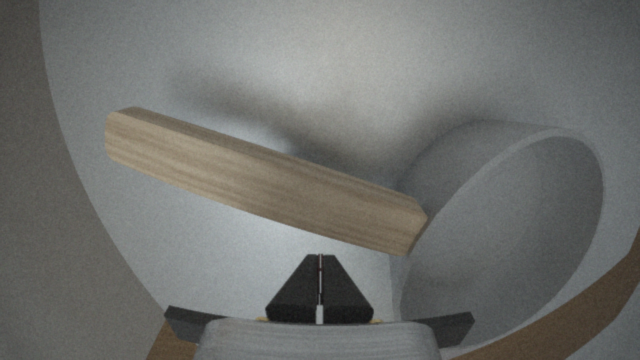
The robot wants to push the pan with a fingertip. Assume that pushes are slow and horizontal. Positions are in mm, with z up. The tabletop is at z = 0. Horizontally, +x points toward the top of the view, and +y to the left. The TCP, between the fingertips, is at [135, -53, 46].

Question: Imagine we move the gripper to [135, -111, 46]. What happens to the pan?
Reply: It slides along with almost no turn.

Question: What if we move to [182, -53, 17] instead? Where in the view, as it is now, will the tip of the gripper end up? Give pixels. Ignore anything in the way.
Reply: [321, 146]

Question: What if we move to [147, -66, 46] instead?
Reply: [349, 240]

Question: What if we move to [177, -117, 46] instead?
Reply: [466, 178]

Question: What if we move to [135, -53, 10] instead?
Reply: [321, 219]

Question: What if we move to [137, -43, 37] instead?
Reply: [300, 245]

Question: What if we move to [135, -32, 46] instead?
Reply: [275, 258]

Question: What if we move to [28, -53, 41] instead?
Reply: [320, 356]

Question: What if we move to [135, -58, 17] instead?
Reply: [330, 226]
